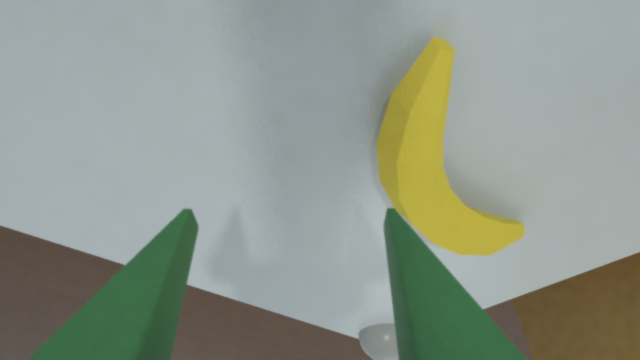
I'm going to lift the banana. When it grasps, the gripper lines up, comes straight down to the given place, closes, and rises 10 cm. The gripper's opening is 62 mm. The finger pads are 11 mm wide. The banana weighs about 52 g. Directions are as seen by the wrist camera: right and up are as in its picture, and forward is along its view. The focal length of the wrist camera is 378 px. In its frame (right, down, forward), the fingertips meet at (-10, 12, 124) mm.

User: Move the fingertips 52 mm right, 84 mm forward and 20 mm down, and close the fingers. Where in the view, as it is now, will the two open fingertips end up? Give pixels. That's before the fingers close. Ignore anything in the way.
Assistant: (340, 238) and (453, 237)

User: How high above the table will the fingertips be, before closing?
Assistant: 9 mm

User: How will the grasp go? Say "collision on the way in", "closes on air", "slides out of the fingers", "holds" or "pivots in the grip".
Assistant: collision on the way in
